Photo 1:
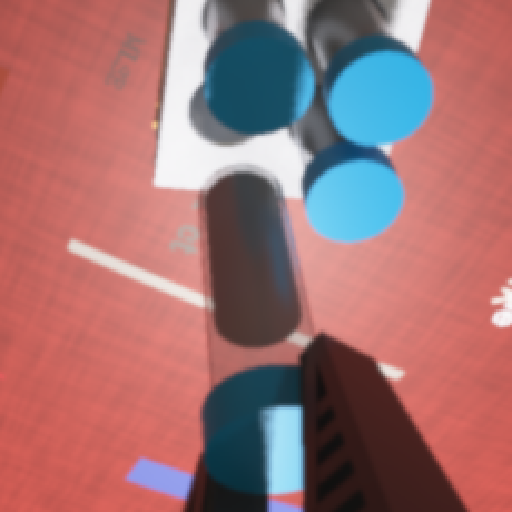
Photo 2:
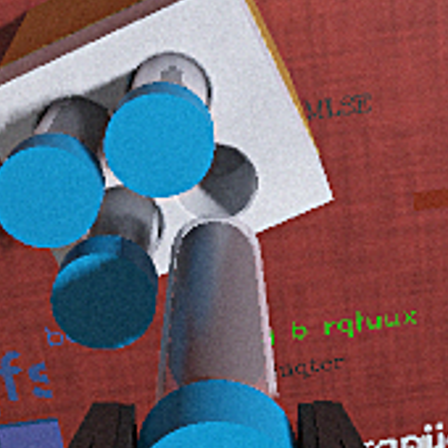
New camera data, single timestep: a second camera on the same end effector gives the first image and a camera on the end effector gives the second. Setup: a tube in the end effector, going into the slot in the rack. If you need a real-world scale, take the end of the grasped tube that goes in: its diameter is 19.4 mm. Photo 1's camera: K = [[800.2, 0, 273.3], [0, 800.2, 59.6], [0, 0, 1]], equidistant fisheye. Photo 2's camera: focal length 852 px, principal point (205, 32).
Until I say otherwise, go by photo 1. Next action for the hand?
It's lined up and straight, so push it straight in.
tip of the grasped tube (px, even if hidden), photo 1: (240, 197)
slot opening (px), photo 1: (228, 110)
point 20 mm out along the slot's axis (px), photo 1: (233, 149)
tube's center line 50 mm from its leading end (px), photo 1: (264, 358)
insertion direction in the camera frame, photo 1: [-0.11, -0.42, 0.90]
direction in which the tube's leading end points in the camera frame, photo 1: [-0.11, -0.42, 0.90]
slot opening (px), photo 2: (214, 183)
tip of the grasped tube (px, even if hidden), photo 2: (215, 253)
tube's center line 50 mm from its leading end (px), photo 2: (216, 398)
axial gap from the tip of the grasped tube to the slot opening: 40.2 mm
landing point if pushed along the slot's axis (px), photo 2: (215, 182)
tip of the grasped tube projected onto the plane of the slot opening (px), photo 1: (229, 111)
